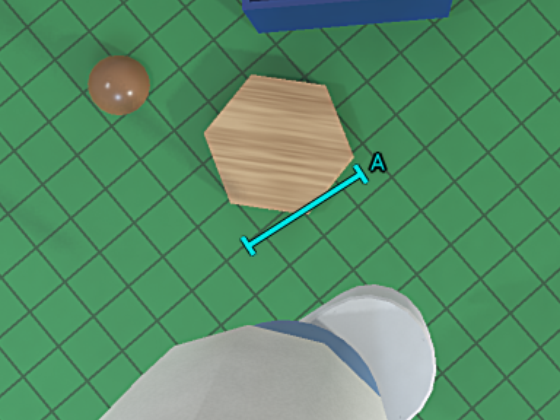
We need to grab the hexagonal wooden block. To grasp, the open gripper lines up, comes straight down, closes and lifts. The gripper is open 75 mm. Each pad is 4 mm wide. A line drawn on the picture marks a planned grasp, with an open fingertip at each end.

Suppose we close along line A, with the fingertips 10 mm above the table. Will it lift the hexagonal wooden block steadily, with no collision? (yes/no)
no
